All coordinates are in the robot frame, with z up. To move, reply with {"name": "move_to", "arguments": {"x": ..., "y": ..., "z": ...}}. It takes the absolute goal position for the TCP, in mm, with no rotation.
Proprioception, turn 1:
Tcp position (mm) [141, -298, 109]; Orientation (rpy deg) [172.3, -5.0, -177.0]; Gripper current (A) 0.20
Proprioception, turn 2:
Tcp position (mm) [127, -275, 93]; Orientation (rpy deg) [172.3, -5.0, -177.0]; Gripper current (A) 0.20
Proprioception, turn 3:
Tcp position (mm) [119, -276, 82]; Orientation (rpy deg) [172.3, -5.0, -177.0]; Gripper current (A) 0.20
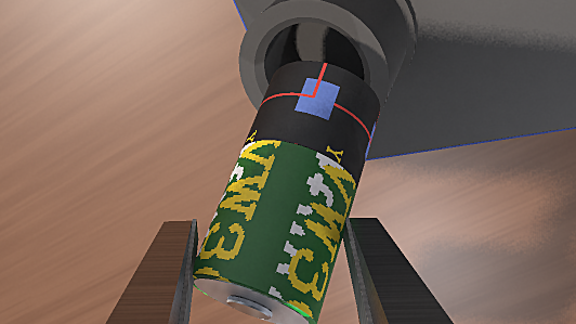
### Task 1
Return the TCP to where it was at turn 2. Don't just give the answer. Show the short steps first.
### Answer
Now at [119, -276, 82]
Move by [8, 1, 11]
x: 119 + 8 = 127
y: -276 + 1 = -275
z: 82 + 11 = 93
Answer: {"name": "move_to", "arguments": {"x": 127, "y": -275, "z": 93}}
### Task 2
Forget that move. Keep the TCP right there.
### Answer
{"name": "move_to", "arguments": {"x": 119, "y": -276, "z": 82}}
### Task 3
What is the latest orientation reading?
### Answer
[172.3, -5.0, -177.0]
